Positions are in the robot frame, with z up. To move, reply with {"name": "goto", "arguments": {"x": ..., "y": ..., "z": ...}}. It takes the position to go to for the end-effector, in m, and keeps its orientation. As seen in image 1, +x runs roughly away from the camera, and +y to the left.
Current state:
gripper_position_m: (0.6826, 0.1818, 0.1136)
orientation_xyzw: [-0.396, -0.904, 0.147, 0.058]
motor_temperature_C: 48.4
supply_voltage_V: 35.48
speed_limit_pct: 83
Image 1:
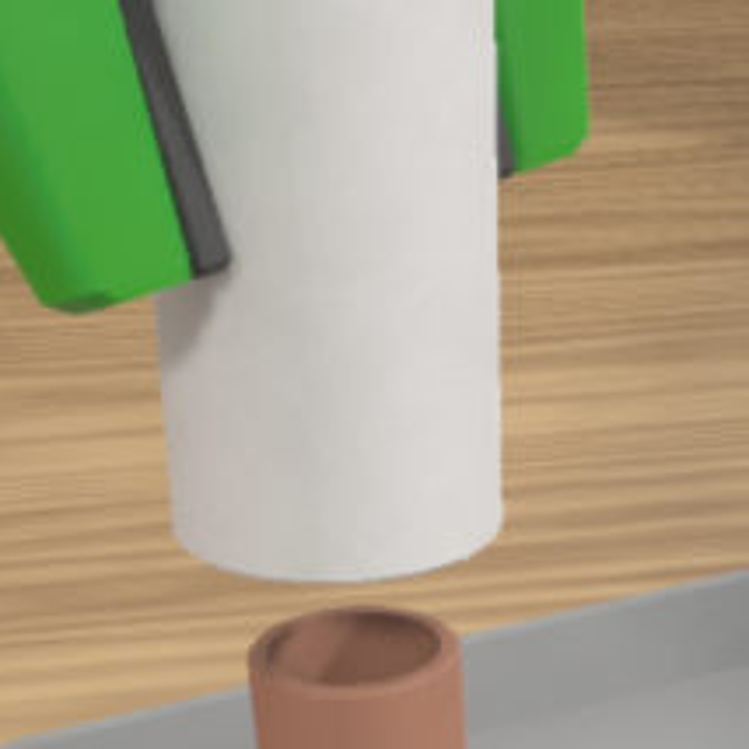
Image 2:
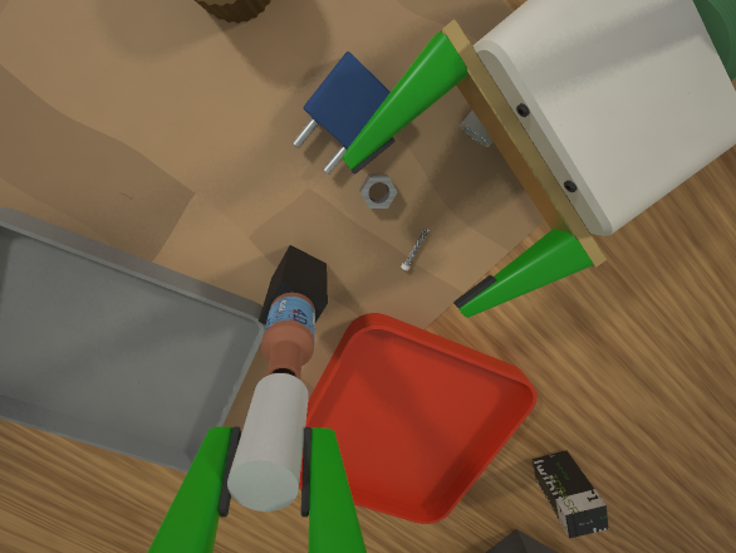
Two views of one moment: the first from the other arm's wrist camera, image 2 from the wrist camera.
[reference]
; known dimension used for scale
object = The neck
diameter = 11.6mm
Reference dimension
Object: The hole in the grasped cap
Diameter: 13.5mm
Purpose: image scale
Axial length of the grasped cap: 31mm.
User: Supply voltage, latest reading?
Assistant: 35.48 V
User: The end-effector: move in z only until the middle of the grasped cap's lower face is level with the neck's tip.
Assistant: {"name": "goto", "arguments": {"x": 0.6826, "y": 0.1818, "z": 0.1066}}
